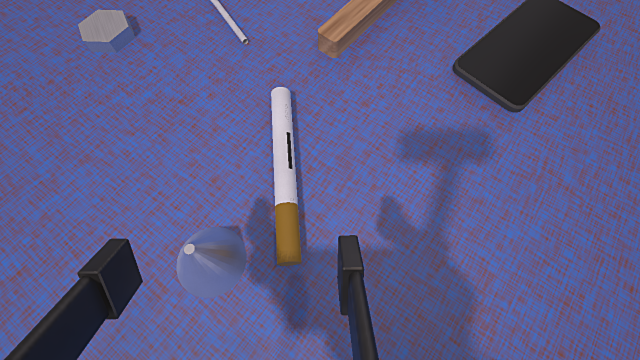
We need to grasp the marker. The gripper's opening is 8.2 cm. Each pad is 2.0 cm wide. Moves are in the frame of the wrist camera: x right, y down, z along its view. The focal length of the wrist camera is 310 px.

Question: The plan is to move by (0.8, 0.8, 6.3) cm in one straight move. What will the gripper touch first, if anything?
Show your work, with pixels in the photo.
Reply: Path of the gripper's tip: (237, 259) to (278, 245)
Height above the table: 8.7 cm to 2.6 cm
After 4.8 cm, a finger hits the steel cone at (188, 253).
Answer: The steel cone

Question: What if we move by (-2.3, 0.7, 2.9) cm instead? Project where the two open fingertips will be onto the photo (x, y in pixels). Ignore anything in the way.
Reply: (125, 260) and (289, 258)

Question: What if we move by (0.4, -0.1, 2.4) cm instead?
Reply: (173, 245) and (342, 242)

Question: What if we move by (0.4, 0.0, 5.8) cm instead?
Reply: (201, 235) and (339, 233)

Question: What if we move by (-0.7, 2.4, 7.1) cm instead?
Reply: (191, 270) and (320, 268)

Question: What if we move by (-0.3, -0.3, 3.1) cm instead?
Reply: (166, 239) and (327, 237)
